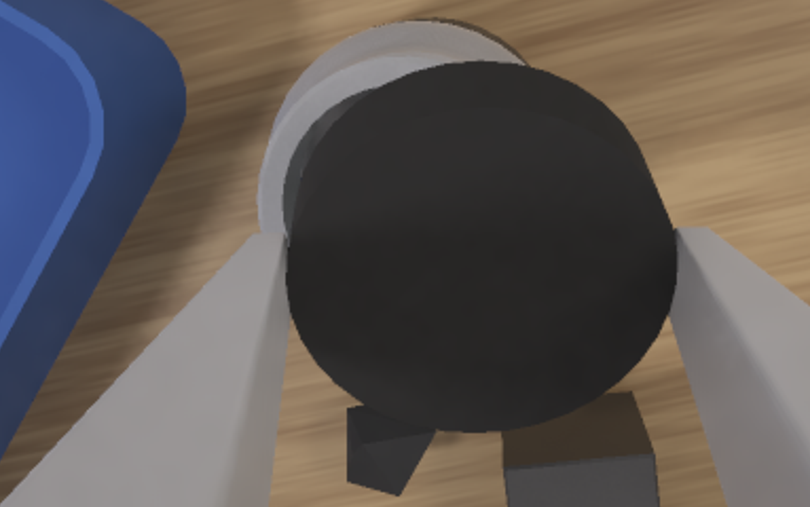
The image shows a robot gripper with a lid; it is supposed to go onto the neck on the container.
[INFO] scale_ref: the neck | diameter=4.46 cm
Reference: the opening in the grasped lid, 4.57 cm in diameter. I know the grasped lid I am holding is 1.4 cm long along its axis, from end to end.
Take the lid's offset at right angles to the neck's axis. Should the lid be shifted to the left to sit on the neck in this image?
Yes
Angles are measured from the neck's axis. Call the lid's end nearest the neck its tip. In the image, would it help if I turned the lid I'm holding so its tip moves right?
Yes
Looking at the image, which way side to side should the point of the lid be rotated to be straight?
Right
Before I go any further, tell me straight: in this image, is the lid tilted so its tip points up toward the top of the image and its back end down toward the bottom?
Yes
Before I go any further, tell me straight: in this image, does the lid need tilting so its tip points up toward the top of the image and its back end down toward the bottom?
No
